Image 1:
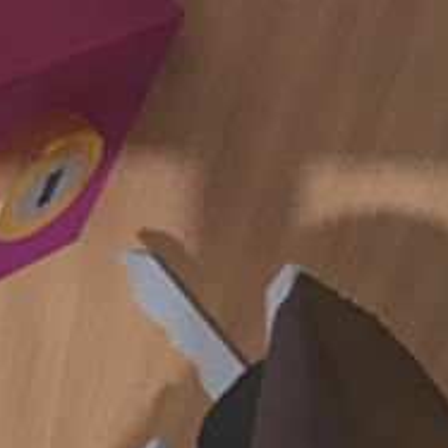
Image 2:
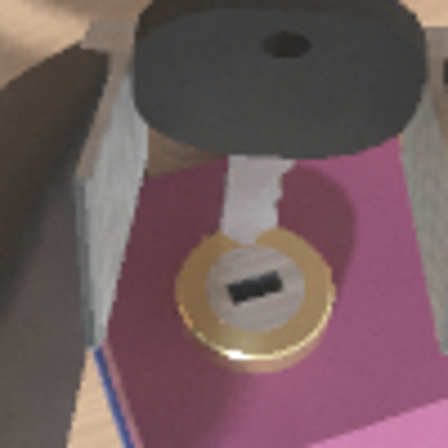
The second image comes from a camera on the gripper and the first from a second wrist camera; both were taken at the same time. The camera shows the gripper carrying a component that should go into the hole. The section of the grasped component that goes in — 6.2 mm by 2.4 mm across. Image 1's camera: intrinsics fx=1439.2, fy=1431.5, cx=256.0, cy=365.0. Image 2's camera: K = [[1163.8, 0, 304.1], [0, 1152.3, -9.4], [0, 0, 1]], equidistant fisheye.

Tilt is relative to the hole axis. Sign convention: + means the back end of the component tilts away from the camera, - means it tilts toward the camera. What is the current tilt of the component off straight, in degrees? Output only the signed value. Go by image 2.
-6
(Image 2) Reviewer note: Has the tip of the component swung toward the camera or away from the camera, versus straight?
The tip has swung 6° away from the camera.
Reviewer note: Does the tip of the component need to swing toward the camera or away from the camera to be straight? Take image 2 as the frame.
The tip needs to swing 6° toward the camera.
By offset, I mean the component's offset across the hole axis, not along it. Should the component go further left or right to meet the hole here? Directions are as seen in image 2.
right
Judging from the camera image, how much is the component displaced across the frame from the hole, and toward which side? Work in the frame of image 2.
1.2 mm toward the left
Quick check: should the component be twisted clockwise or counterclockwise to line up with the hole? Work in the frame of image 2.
counterclockwise
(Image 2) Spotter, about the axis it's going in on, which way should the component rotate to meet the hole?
Counterclockwise
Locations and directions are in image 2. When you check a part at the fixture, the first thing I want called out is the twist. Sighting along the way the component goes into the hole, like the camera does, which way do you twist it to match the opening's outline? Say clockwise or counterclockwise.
counterclockwise
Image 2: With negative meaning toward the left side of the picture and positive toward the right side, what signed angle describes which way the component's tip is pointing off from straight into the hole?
-3°
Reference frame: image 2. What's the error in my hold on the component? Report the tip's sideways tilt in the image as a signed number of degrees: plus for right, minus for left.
-3°
